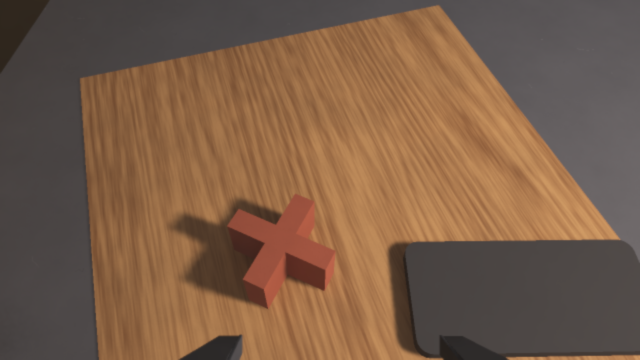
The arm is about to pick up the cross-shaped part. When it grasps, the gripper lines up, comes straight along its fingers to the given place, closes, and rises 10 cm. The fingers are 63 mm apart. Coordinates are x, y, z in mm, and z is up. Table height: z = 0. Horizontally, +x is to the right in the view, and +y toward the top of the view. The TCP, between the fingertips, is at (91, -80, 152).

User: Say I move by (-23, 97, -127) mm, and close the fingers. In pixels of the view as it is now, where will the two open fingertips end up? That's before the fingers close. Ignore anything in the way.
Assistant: (244, 250) and (341, 250)

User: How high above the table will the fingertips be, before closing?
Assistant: 25 mm

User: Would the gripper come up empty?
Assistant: No
